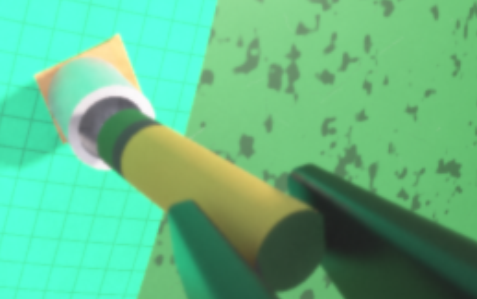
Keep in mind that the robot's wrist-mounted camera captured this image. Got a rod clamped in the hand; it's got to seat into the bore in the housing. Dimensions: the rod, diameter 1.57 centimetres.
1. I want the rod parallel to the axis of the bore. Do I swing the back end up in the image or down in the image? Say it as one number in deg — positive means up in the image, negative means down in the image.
-2
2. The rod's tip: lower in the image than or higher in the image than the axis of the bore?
Higher
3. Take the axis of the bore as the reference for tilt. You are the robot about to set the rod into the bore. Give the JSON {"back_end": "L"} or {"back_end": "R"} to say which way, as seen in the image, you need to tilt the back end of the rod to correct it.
{"back_end": "L"}
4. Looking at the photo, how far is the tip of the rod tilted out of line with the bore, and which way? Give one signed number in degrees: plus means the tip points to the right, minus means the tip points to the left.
-9°
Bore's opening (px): (112, 128)
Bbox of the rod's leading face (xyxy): [96, 109, 155, 169]
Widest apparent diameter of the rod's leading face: 65 px
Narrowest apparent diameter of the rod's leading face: 54 px
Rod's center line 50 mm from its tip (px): (239, 216)
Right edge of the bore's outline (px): (145, 125)
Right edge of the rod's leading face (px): (155, 135)
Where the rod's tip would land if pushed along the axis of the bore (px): (113, 123)
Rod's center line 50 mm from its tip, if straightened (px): (199, 231)
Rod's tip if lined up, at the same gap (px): (124, 144)
